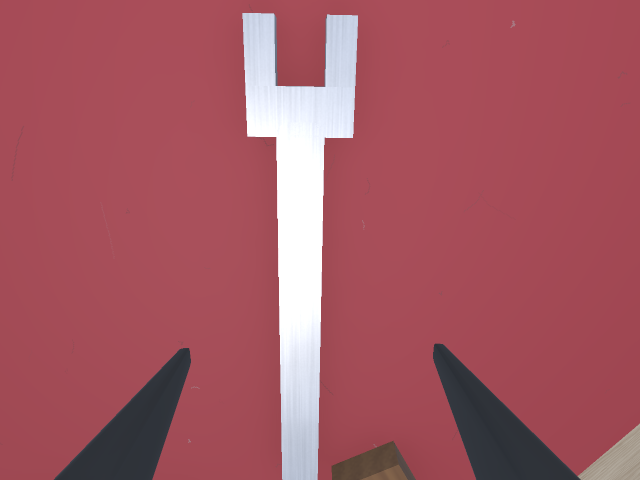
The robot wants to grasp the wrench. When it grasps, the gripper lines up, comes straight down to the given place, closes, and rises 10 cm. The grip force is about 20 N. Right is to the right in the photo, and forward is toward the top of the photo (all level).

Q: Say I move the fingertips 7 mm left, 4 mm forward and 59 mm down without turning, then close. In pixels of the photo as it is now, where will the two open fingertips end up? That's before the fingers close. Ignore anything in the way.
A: (208, 270) and (384, 267)

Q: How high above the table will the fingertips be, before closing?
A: 6 mm

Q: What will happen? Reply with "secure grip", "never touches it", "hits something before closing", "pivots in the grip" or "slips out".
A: secure grip
